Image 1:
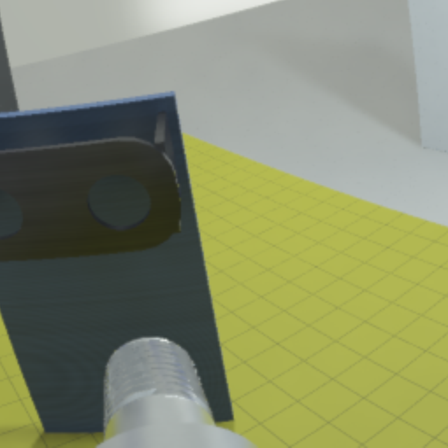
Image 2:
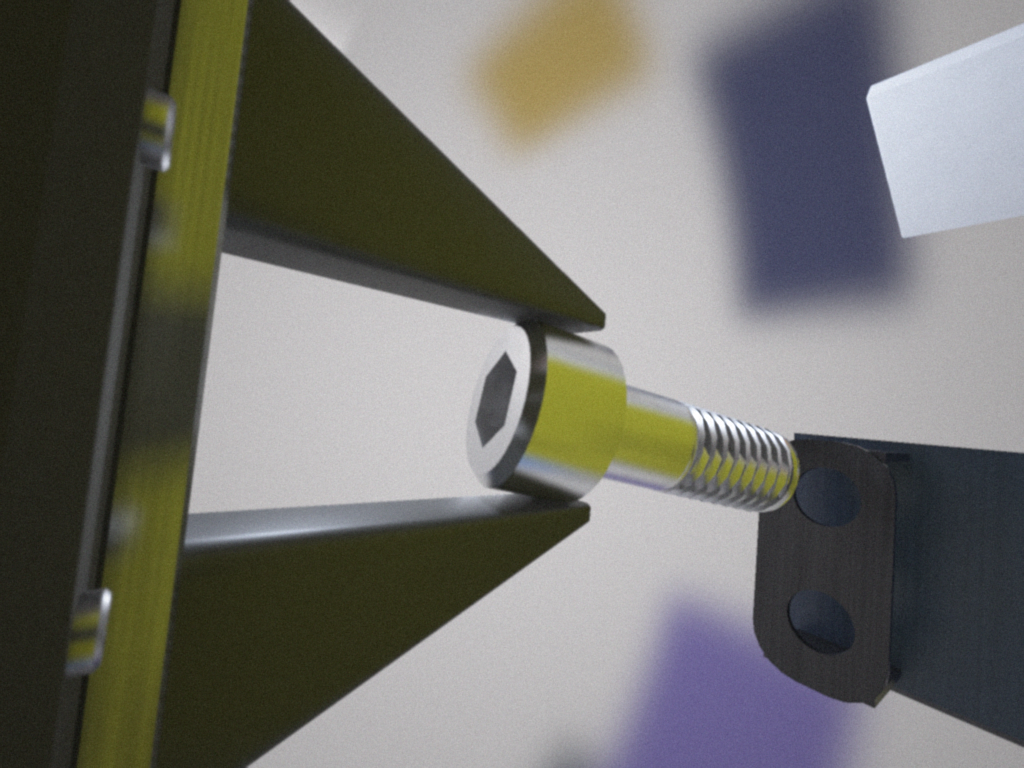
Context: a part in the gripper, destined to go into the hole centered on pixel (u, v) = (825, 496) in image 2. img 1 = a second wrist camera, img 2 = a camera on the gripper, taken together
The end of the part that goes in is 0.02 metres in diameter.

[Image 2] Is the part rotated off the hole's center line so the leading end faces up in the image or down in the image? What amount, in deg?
13° down

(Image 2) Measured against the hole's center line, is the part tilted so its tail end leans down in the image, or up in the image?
Up

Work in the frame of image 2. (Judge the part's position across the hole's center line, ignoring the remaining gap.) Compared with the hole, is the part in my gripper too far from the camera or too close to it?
It's too close to the camera.

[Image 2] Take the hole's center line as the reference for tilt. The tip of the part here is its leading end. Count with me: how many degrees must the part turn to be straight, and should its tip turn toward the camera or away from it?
13 degrees, away from the camera.

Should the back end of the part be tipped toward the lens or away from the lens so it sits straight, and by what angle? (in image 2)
Toward the lens, 13°
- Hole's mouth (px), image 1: (118, 203)
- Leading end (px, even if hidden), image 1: (149, 374)
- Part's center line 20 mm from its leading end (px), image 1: (156, 414)
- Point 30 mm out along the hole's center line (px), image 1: (108, 248)
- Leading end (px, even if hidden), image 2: (760, 470)
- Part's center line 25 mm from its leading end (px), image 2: (679, 448)
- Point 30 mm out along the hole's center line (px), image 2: (791, 501)
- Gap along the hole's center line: 76 mm
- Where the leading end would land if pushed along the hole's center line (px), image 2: (860, 467)
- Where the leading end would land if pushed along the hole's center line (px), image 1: (160, 223)

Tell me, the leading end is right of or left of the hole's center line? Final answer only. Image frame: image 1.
Right

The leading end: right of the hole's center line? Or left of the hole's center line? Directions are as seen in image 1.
Right

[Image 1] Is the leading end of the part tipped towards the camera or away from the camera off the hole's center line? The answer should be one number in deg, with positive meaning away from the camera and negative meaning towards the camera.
18

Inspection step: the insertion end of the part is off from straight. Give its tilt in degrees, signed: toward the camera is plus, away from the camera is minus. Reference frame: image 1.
-18°
